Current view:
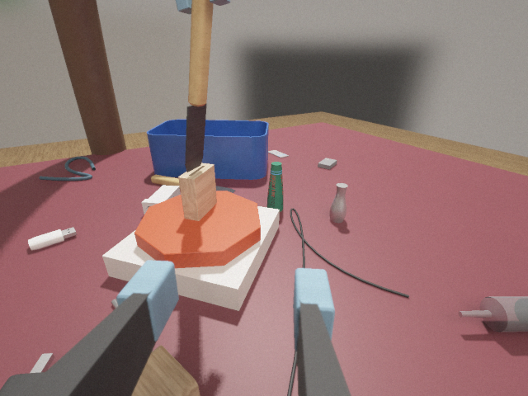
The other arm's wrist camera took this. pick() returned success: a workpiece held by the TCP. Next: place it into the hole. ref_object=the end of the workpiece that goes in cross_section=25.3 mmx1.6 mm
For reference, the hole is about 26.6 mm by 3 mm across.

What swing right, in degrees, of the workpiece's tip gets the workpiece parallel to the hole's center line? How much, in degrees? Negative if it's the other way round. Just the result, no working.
8.4
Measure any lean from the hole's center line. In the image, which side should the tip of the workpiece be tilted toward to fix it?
Right
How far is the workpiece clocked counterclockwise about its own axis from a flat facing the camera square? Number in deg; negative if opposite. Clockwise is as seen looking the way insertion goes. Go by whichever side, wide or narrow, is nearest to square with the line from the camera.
-34.0
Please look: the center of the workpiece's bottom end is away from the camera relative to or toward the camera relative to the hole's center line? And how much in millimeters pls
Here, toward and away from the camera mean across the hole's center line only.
Can't tell exactly from this view: probably between 13.0 mm toward and 2.0 mm toward. A closer look or another angle would help.
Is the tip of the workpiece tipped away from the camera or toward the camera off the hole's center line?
Away
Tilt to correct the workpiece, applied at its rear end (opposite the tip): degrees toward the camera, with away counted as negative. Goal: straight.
-5.4°
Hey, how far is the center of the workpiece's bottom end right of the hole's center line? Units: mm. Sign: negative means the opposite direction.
-2.8
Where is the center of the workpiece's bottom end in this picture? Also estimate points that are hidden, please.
(193,168)
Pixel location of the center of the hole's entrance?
(197,170)
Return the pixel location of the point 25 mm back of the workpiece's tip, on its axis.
(195,143)
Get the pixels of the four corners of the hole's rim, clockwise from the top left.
(188,175), (202,165), (205,166), (191,175)
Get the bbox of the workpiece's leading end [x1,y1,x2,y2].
[186, 165, 200, 172]
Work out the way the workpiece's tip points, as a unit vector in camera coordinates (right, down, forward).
[-0.18, 0.85, 0.50]
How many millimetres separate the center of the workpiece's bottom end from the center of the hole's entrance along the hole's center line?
4.4 mm
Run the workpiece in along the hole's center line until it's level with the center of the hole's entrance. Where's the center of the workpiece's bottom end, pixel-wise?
(194,173)
